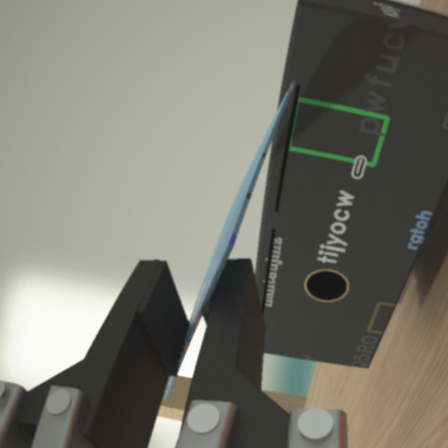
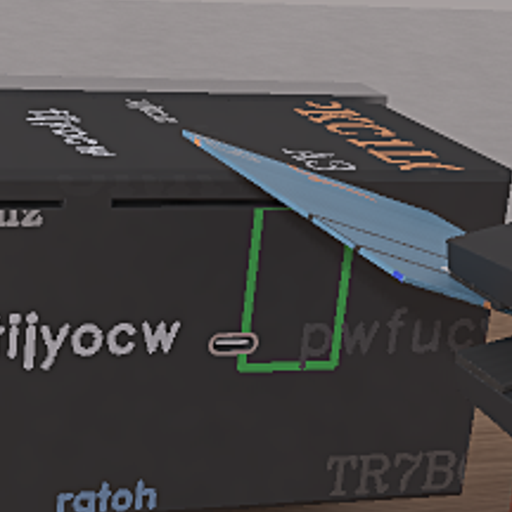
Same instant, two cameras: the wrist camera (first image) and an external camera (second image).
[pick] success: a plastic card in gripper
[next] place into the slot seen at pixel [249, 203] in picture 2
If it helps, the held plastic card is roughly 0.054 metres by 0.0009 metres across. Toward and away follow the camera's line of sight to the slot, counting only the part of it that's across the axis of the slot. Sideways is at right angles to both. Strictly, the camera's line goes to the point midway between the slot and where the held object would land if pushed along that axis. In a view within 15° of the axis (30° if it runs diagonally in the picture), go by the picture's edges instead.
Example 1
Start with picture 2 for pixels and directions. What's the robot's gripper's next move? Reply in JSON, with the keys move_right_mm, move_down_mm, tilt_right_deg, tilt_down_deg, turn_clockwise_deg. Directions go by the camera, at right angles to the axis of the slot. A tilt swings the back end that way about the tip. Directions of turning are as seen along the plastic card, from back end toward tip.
{"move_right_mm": -7.2, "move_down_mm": 7.9, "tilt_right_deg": 0, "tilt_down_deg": 0, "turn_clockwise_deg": -17}
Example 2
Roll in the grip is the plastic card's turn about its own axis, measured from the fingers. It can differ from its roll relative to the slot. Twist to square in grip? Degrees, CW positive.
-29.9°
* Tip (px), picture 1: (260,146)
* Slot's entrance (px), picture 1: (286,153)
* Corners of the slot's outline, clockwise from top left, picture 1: (296,87), (300,88), (278,209), (275,209)
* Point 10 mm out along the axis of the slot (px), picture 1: (282,165)
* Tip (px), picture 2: (310,174)
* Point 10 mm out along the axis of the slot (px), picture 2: (270,218)
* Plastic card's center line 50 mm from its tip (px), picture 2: (438,253)
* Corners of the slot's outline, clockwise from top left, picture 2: (117,200), (374,199), (373,206), (117,207)
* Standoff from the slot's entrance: 11.2 mm
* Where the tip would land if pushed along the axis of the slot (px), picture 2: (285,159)
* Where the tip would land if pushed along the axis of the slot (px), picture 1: (266,134)
